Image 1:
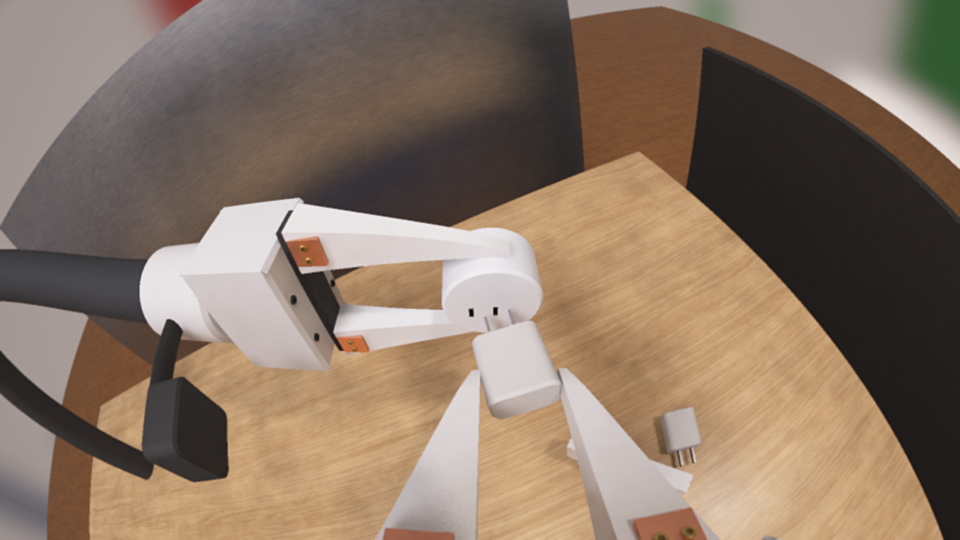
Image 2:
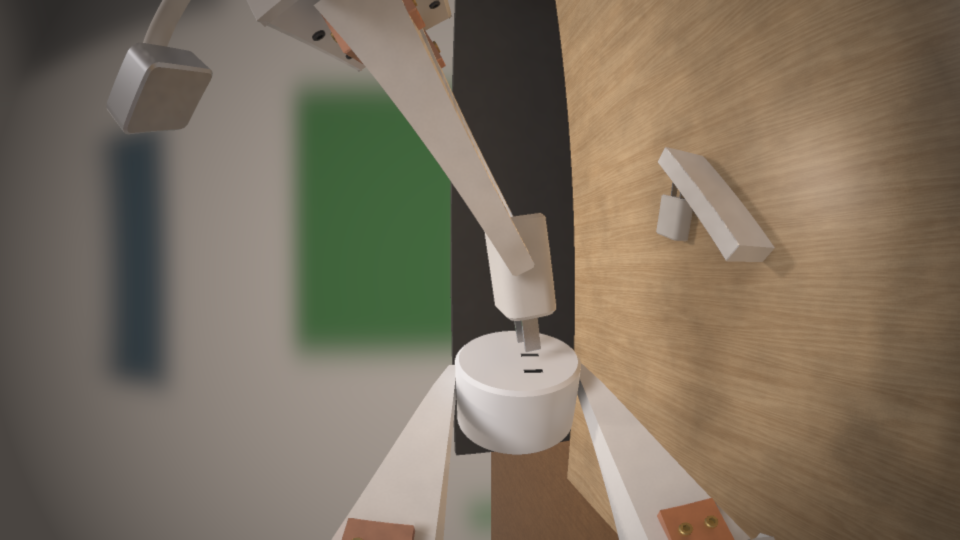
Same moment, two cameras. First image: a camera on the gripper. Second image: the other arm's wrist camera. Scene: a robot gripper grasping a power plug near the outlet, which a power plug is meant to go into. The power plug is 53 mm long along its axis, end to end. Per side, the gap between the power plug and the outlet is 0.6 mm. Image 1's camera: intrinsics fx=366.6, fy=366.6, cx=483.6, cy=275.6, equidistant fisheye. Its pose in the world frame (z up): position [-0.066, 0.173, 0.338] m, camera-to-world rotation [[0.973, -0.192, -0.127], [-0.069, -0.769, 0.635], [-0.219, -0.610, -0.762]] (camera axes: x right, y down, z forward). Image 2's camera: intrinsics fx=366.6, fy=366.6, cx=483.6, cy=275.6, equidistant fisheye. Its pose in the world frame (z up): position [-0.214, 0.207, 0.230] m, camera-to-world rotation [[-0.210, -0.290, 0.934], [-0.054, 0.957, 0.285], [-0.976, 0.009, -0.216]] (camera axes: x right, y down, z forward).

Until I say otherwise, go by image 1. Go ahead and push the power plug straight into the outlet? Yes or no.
No. Tilt the power plug's rear end 9 degrees to the left and 8 degrees away from the viewer, pivoting on its tip. Turn it 10 degrees clockwise, as seen from its rear end. Move the power plug 7.3 mm to the left. Then slide it straight in.

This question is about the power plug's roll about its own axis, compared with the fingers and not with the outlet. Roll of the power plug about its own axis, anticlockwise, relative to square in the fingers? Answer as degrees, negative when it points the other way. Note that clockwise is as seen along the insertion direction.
11
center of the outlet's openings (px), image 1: (483, 312)
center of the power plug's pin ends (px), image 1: (497, 316)
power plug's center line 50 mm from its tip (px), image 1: (524, 397)
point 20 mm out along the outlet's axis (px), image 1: (485, 344)
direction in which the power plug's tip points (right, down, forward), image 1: [-0.20, -0.61, 0.76]
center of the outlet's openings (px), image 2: (531, 362)
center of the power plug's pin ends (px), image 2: (528, 345)
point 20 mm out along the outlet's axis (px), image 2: (534, 317)
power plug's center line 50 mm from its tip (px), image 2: (512, 224)
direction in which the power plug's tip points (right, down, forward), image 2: [0.14, 0.98, 0.15]
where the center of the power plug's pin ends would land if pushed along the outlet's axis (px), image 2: (528, 354)
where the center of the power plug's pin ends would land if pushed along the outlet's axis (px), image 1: (497, 310)

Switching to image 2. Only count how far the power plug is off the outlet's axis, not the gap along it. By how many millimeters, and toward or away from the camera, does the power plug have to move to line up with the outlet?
7.1 mm toward the camera.

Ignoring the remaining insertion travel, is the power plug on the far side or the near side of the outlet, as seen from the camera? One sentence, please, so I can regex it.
It is on the far side.
